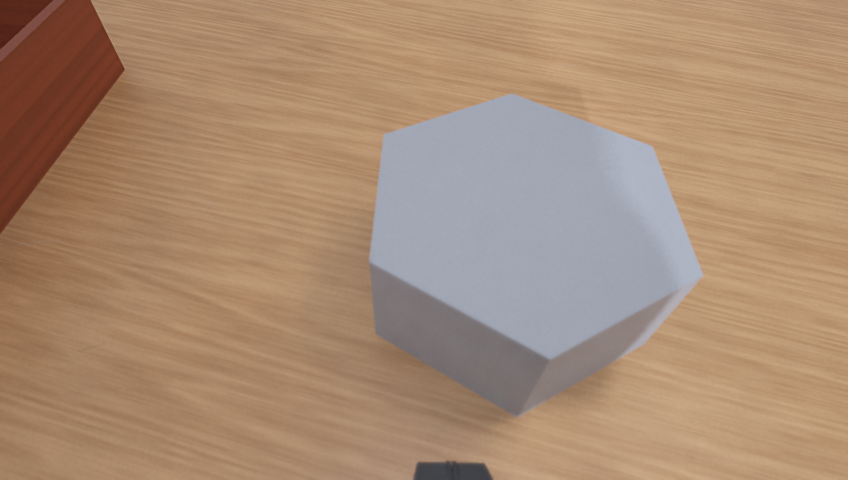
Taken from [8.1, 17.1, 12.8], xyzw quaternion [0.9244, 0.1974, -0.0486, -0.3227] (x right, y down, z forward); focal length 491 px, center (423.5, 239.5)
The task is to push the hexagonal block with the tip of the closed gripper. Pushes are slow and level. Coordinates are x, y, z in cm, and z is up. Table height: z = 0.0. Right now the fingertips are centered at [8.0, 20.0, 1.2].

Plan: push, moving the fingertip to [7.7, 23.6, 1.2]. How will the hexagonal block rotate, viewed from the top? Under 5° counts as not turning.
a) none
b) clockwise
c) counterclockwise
a

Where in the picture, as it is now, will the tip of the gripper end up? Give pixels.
[490, 330]
